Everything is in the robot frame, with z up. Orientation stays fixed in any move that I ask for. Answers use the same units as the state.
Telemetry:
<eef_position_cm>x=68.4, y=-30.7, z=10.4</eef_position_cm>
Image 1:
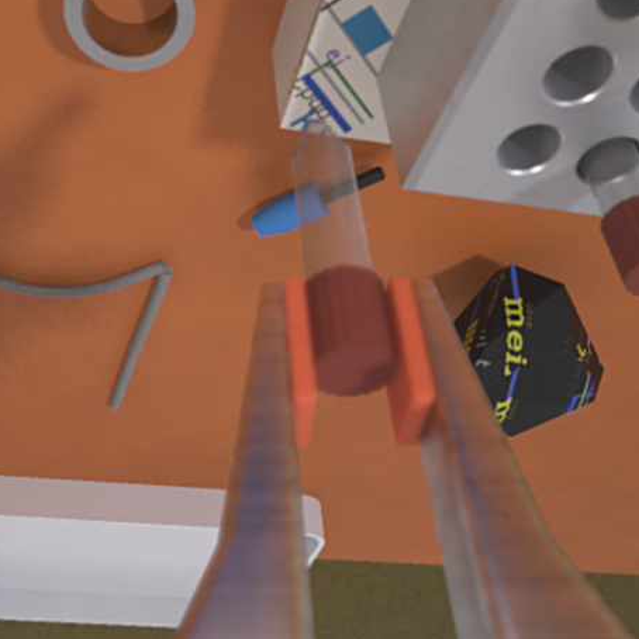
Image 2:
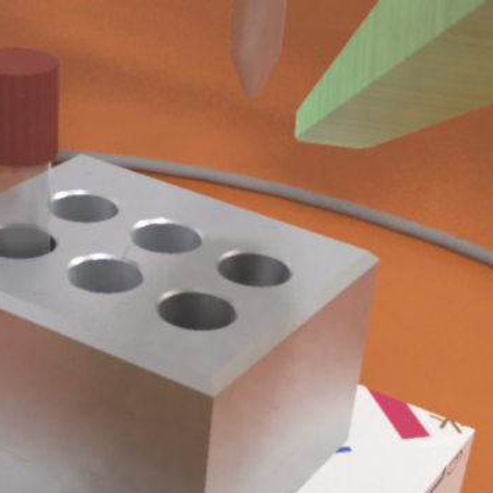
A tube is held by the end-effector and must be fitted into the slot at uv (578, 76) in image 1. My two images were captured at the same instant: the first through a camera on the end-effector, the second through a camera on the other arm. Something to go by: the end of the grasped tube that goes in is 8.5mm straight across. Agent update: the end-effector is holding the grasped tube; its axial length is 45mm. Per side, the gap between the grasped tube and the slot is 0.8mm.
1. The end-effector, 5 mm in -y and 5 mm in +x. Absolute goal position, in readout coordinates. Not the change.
x=68.9, y=-31.2, z=10.4
